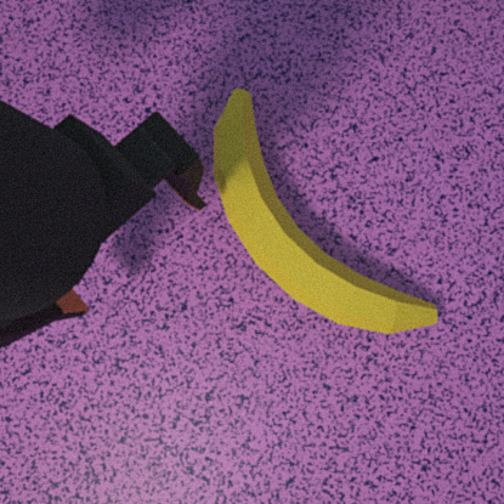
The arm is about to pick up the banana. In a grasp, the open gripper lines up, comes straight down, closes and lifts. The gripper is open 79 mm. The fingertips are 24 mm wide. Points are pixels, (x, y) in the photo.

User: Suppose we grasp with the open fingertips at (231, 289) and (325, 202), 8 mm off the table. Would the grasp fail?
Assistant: No
